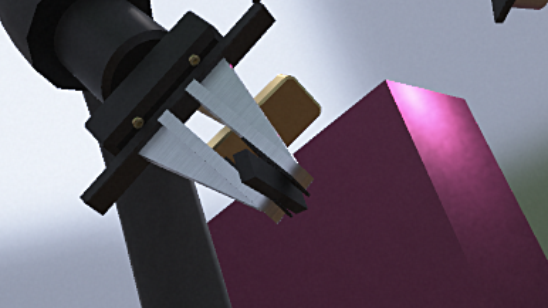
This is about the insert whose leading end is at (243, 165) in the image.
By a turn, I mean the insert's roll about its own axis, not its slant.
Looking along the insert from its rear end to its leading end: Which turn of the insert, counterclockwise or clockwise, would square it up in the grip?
Clockwise
